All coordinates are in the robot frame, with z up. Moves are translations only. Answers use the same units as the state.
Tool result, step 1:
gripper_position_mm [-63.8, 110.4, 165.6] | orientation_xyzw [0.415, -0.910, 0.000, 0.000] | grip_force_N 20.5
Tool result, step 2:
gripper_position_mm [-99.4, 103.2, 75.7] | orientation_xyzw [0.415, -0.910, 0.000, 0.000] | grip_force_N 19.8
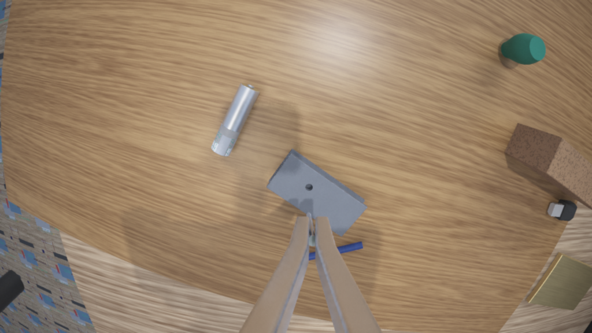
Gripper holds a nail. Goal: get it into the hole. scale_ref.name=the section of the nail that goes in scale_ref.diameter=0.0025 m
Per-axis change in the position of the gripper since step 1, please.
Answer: [-35.6, -7.2, -89.9]
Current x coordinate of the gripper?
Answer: -99.4 mm
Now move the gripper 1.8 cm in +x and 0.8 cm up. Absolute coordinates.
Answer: [-81.4, 103.2, 83.7]
